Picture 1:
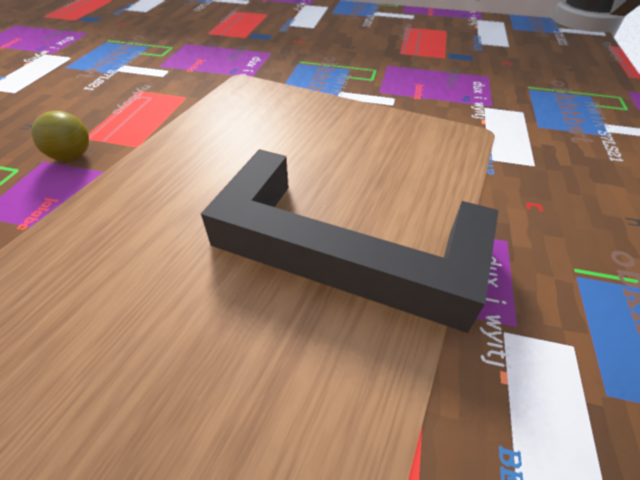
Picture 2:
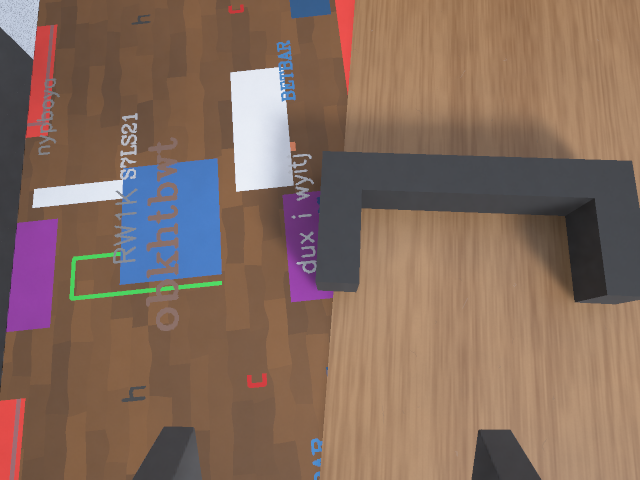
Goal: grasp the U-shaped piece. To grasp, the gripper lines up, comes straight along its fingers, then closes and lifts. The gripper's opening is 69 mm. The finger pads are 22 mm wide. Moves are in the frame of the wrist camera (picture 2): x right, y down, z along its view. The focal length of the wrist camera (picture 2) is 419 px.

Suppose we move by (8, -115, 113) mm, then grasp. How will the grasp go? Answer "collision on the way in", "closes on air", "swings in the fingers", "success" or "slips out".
closes on air

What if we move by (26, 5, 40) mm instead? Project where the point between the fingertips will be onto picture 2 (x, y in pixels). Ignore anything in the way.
(405, 416)
